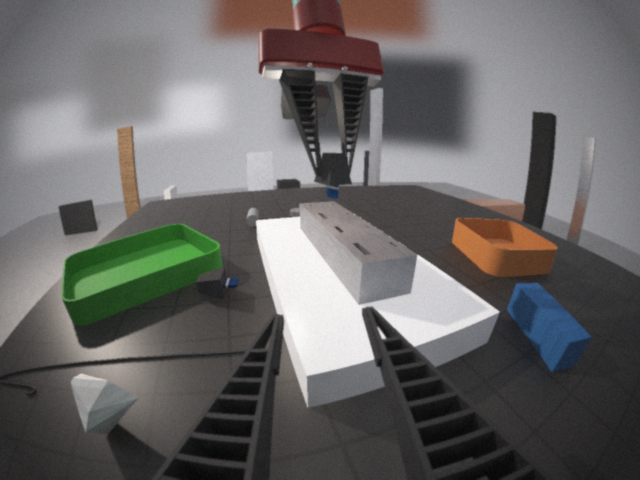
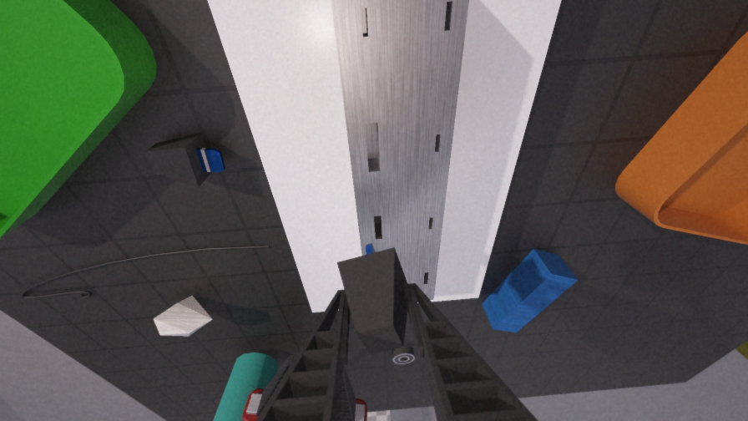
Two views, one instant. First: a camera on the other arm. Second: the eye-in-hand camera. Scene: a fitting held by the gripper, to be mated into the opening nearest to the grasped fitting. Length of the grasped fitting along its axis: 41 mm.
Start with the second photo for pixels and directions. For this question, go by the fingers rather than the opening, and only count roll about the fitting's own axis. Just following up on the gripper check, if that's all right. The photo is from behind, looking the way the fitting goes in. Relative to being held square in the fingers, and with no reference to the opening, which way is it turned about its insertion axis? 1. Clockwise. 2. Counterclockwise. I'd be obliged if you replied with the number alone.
2
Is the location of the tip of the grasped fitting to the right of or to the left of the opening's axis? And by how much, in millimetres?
3.5 mm left
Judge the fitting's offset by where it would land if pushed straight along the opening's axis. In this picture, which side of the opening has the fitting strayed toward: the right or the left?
It has strayed toward the left.
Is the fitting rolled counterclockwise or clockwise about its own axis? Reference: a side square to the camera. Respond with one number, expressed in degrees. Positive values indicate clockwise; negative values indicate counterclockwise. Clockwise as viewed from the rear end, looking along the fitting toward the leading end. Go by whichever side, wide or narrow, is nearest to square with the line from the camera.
-14
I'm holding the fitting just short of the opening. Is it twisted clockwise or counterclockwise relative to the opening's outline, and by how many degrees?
Counterclockwise, 13 degrees.
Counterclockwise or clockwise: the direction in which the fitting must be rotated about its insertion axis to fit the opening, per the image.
clockwise
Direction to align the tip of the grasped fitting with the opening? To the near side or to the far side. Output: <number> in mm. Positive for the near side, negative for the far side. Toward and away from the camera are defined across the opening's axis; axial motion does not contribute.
-9.2
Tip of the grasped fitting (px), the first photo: (332, 197)
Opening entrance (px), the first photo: (338, 229)
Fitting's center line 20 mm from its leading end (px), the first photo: (332, 175)
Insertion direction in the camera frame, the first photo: [-0.01, 0.93, 0.36]
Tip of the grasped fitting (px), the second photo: (373, 253)
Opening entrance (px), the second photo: (378, 227)
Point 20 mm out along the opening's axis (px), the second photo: (381, 254)
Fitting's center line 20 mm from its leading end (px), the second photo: (376, 289)
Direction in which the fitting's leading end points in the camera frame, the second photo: [-0.06, -0.60, 0.80]
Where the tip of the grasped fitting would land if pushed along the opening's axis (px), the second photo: (370, 215)
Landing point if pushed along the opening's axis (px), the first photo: (331, 226)
